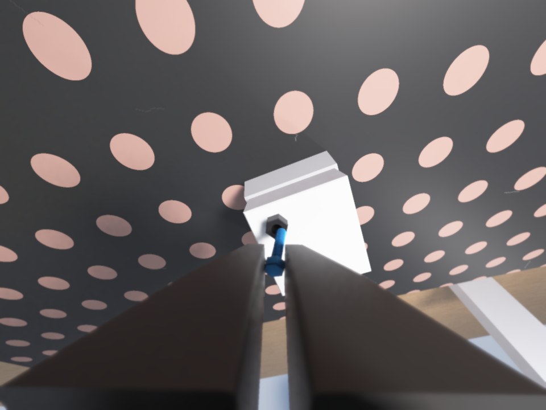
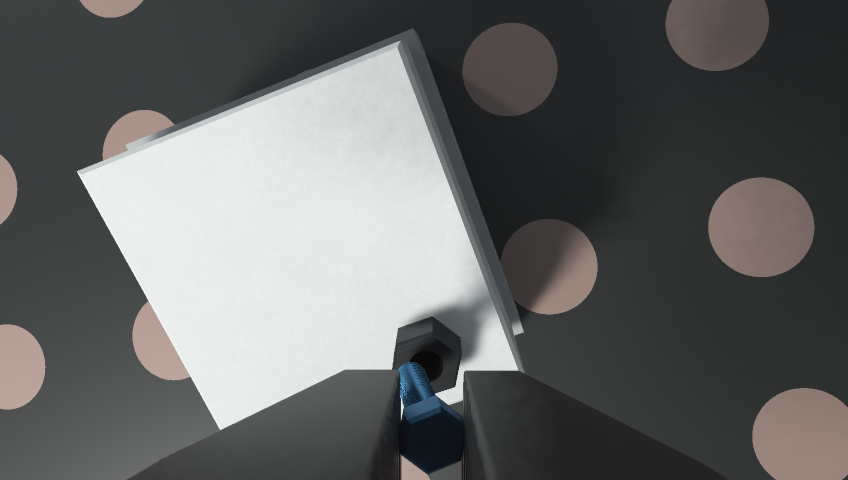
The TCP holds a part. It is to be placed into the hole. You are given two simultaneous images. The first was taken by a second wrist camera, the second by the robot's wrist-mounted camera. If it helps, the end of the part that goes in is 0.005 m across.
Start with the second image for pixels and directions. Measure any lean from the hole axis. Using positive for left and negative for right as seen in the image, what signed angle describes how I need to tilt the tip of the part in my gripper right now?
-8.5°

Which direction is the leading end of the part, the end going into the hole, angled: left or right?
left

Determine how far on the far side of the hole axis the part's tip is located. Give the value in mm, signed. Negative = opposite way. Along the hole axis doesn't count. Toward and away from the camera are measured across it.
0.2

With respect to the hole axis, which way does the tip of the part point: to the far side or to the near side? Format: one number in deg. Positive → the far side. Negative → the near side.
10.8
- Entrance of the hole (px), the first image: (276, 229)
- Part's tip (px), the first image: (281, 232)
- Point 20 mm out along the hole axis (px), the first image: (277, 251)
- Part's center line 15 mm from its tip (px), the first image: (277, 253)
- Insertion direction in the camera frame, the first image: [0.01, -0.35, 0.94]
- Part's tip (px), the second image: (410, 376)
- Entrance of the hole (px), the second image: (426, 366)
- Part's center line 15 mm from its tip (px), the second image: (423, 411)
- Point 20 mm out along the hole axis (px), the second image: (424, 438)
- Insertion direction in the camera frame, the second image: [0.01, -0.30, 0.95]
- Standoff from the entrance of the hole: 3.0 mm
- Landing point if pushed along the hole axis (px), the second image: (411, 367)
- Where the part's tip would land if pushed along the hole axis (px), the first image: (281, 229)
